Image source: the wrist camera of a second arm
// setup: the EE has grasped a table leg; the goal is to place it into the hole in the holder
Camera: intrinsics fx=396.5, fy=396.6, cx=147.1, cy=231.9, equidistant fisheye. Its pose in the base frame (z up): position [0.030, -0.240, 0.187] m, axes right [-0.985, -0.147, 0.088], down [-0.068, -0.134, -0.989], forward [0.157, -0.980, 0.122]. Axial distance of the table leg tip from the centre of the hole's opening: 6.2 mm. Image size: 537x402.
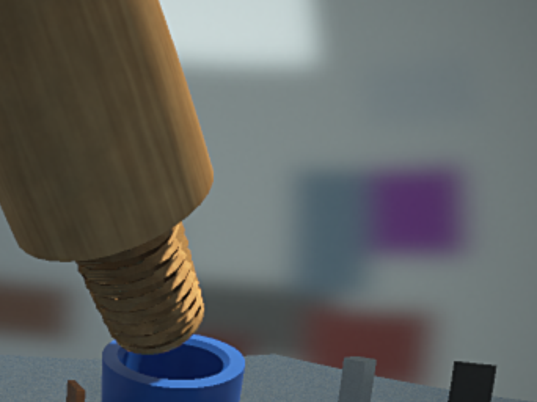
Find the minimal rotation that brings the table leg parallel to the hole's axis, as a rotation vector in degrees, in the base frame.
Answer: [32, -14, 3]
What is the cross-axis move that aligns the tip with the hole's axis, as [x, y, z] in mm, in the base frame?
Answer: [-3.2, 0.1, 0.0]
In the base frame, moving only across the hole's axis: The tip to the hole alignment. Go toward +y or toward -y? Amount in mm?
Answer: +y, 0.1 mm
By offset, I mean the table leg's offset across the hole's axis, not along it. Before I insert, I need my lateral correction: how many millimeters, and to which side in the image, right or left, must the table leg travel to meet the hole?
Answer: 3.2 mm, right
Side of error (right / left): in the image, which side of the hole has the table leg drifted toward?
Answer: Left
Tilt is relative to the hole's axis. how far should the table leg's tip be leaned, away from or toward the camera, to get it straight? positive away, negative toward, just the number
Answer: -31°
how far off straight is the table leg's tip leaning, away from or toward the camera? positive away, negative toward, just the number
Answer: +31°
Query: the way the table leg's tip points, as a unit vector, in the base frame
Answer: [-0.23, -0.68, -0.70]
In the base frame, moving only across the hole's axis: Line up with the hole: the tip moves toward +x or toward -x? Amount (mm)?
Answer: -x, 3.2 mm
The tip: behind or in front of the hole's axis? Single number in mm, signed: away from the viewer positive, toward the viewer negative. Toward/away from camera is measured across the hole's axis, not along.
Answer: 0.4
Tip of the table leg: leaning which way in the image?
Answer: Right
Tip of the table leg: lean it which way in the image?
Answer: Left
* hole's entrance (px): (173,355)
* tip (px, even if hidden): (157,318)
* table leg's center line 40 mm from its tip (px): (66,71)
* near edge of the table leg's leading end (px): (161,352)
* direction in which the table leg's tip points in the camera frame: [0.27, 0.79, 0.55]
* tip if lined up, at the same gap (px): (176,320)
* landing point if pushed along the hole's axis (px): (154,353)
